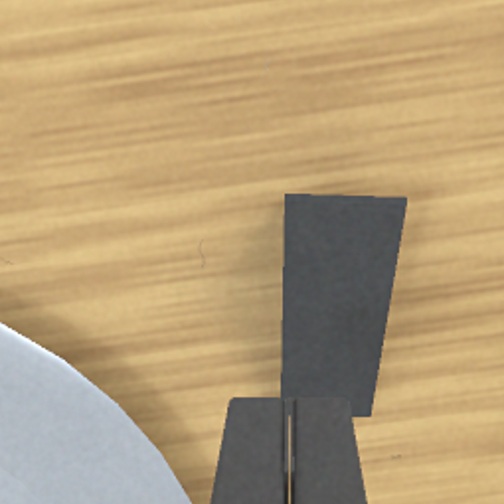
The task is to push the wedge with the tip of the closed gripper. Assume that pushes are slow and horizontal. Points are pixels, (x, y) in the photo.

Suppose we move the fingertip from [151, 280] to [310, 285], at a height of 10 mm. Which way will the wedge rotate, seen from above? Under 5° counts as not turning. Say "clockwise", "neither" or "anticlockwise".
neither
